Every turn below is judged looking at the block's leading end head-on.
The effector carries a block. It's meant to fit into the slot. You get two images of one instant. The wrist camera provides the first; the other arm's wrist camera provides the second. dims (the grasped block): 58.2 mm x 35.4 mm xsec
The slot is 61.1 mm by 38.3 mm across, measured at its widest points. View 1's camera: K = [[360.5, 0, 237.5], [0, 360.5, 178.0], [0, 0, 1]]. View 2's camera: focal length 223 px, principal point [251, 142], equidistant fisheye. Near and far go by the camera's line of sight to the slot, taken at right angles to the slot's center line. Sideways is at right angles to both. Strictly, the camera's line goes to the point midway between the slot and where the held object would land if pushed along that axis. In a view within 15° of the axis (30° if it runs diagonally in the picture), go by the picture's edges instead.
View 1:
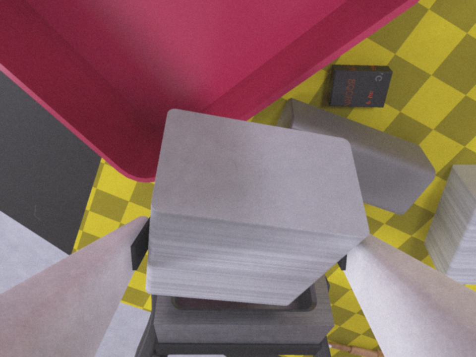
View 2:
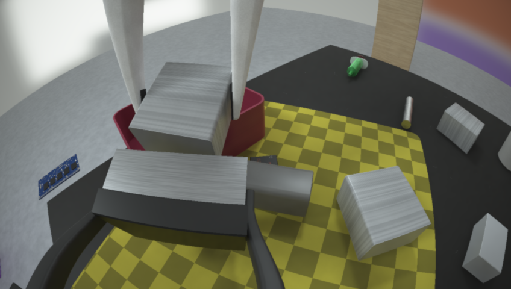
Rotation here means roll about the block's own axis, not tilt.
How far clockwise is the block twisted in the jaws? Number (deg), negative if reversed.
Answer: -1
